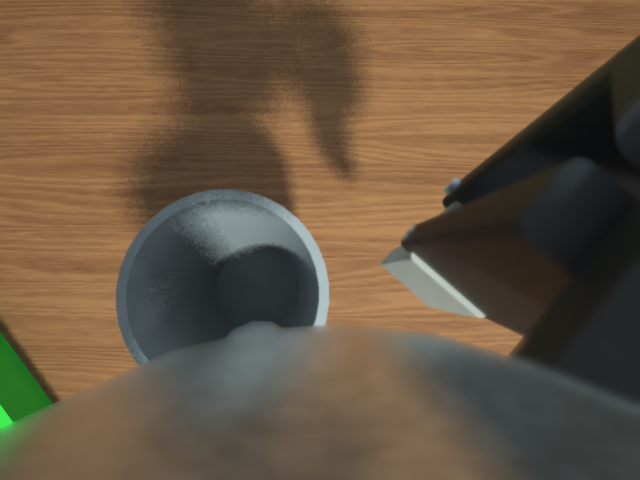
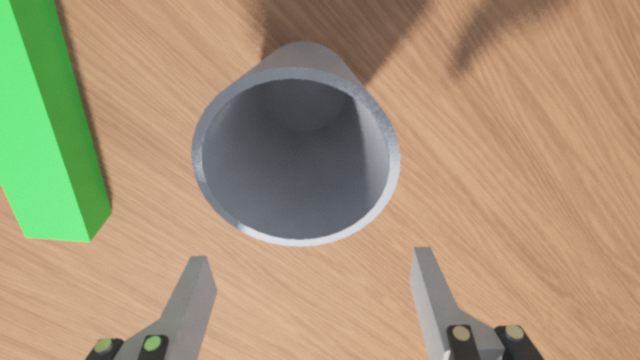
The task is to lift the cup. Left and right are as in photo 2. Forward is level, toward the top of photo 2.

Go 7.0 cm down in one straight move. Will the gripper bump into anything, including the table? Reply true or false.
false
